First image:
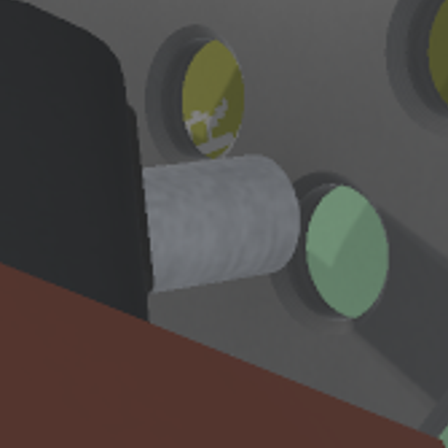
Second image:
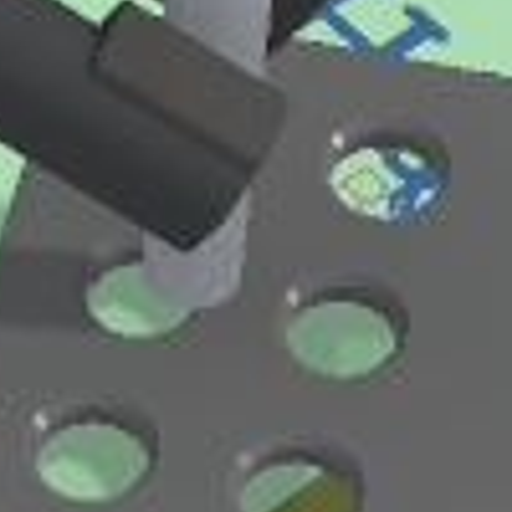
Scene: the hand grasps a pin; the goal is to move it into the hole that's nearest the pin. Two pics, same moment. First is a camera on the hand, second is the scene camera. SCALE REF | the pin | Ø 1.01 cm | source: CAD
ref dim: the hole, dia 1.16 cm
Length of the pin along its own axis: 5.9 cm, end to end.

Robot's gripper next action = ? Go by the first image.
Tilt the pin's back end 4° toward the top of the picture and 6° to the near side, pivoting on its tip. Move the pin 3.7 mm toward the bottom of the picture and 3.6 mm to the near side. Then push it straight in.
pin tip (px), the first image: (270, 212)
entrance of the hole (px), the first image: (324, 253)
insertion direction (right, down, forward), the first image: [0.84, -0.03, 0.55]
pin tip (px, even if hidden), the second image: (190, 281)
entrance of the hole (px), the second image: (141, 285)
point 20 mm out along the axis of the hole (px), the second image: (142, 160)
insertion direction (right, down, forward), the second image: [0.02, 0.50, 0.87]
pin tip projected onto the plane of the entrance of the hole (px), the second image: (190, 295)
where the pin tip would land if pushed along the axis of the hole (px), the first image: (290, 211)
